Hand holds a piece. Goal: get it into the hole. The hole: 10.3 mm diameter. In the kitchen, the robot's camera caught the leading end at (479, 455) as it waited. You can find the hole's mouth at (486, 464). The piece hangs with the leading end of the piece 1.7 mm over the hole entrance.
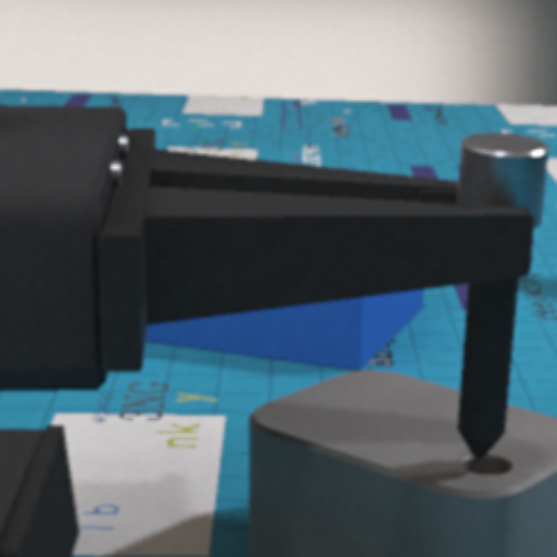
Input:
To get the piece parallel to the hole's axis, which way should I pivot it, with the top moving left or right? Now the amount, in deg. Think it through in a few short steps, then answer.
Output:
Leading end at (479, 455)
50 mm back along its center line: (498, 224)
If it were straight, that would be at (494, 220)
The difference has a component of 4.1 px right
At about 5.11 px/mm, that's 4.1 / 5.11 = 0.8 mm
Its top leans asin(0.8 / 50) = 1° that way, so its leading end points left
=> left, 1°
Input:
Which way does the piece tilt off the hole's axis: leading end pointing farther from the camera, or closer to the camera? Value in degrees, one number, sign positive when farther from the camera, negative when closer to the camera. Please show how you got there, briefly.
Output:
If it were straight, the piece would be seen about 68° from end-on
It's seen about 65° from end-on
Its top leans 68 - 65 = 3° closer to the camera, so its leading end points farther from the camera
=> 3
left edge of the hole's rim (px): (461, 462)
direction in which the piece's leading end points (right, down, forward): [-0.06, 0.91, 0.41]
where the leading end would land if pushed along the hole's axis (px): (478, 463)
